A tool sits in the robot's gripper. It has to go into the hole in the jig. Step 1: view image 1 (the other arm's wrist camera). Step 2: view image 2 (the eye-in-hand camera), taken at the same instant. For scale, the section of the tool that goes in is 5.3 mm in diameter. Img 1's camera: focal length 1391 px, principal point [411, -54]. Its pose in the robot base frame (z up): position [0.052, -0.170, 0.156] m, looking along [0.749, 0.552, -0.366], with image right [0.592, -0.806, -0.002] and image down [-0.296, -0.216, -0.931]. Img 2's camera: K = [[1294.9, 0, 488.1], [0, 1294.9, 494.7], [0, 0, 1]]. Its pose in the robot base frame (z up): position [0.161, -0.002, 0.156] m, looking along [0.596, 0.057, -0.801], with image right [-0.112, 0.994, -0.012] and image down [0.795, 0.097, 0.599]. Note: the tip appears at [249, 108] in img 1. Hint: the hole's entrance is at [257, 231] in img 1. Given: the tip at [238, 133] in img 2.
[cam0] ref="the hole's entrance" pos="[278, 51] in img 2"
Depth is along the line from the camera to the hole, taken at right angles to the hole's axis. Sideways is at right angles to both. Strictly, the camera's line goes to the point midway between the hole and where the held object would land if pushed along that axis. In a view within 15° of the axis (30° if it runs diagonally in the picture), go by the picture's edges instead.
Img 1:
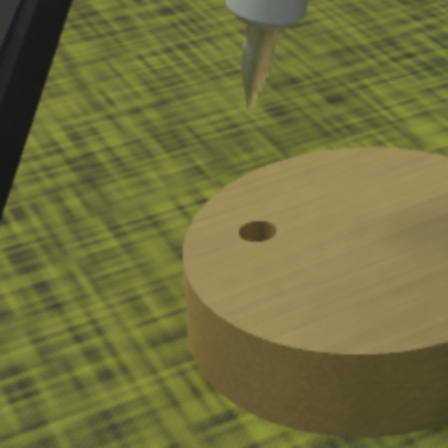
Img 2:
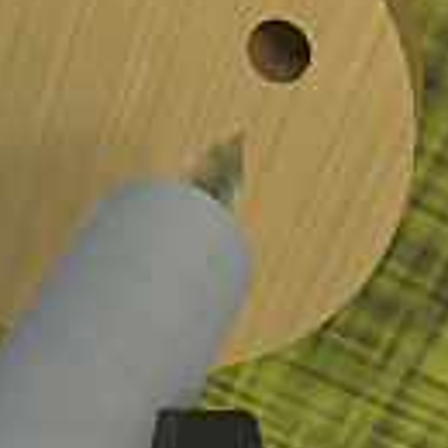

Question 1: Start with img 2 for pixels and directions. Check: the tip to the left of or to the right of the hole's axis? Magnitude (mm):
left, 0.4 mm
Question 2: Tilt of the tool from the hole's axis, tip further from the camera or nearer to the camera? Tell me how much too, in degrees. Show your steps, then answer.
If it were straight, the tool would be seen about 24° from end-on
It's seen about 35° from end-on
Its back end leans 35 - 24 = 11° further from the camera, so its tip points nearer to the camera
Answer: nearer, 11°
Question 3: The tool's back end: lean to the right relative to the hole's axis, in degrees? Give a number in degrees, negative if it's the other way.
-3
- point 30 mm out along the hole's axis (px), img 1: [250, 81]
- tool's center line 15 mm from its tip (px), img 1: [262, 29]
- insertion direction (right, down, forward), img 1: [0.00, 0.93, 0.37]
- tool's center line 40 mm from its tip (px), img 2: [73, 420]
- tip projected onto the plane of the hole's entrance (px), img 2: [277, 44]
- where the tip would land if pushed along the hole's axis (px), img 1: [255, 233]
